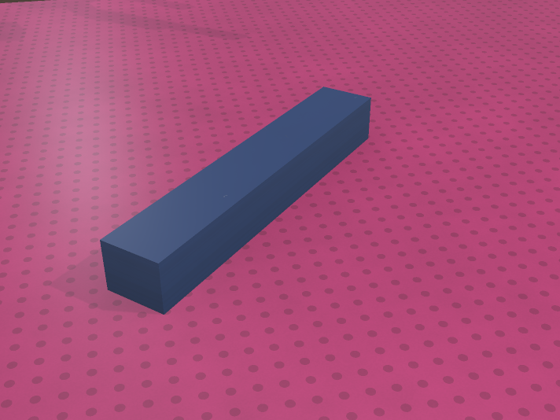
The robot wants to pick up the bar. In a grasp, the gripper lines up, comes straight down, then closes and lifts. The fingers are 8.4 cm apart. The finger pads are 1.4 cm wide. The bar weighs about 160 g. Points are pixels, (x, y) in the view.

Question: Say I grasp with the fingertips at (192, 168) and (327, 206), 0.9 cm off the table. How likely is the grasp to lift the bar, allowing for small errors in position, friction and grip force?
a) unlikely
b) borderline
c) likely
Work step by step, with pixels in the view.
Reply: Way in: clear.
The fingers overlap it by 1.9 cm from their tips.
Width at the pads: 3.3 cm
Once gripped, the pads press on it head-on.
Weight: about 160 g
Center of mass: (258, 179), 0.1 cm horizontally from the middle of where it's gripped
The pads can hold that.
Answer: c
